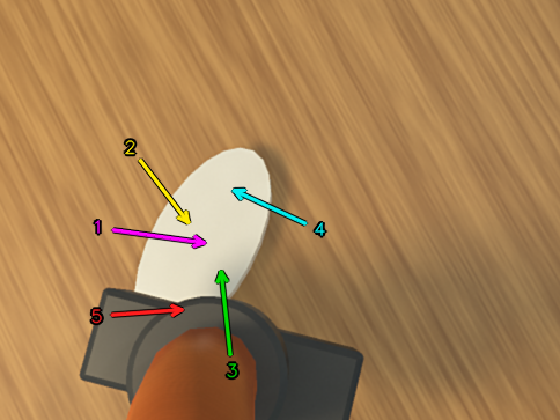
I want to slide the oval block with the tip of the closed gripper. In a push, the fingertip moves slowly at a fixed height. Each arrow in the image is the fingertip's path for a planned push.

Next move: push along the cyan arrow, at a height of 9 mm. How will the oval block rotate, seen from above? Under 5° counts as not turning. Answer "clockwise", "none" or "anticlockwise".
anticlockwise
